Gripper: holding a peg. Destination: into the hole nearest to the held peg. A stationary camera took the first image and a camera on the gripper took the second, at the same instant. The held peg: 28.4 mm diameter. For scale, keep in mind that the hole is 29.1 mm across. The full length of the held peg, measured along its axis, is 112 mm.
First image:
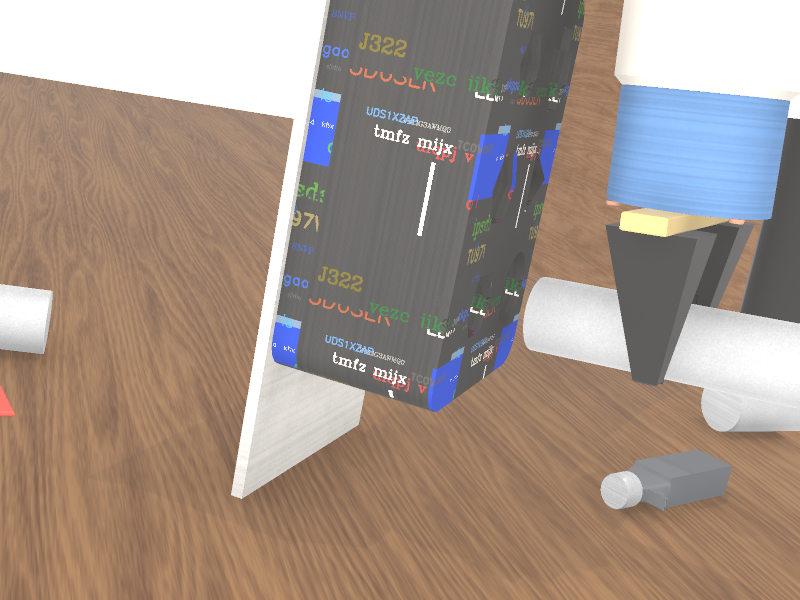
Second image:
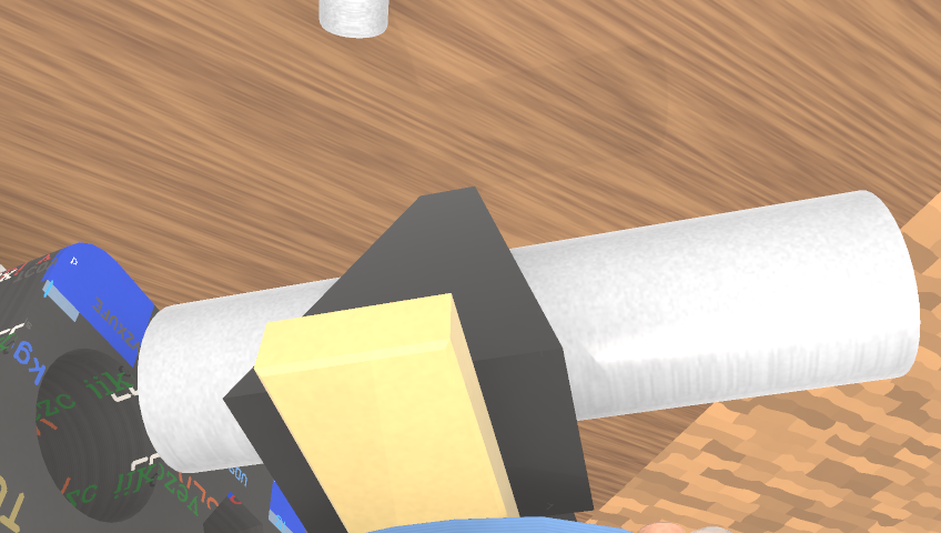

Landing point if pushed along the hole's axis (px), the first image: (507, 305)
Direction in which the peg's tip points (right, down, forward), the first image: [-0.86, -0.18, 0.47]
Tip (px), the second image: (185, 387)
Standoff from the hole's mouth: 13 mm
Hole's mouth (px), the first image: (512, 288)
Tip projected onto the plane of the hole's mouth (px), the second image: (121, 410)
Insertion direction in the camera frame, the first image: [-0.91, -0.25, 0.32]
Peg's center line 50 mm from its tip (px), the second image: (473, 344)
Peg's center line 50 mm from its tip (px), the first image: (666, 339)
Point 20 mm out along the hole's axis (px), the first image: (562, 301)
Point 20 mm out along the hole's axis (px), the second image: (211, 395)
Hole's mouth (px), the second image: (103, 432)
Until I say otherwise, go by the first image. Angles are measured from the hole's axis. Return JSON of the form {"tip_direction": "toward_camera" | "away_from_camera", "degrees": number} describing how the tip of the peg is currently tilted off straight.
{"tip_direction": "away_from_camera", "degrees": 9}
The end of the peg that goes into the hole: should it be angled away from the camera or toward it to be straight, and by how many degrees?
Toward the camera, 9°
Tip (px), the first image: (538, 313)
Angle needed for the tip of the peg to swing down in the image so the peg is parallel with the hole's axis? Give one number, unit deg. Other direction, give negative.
-4
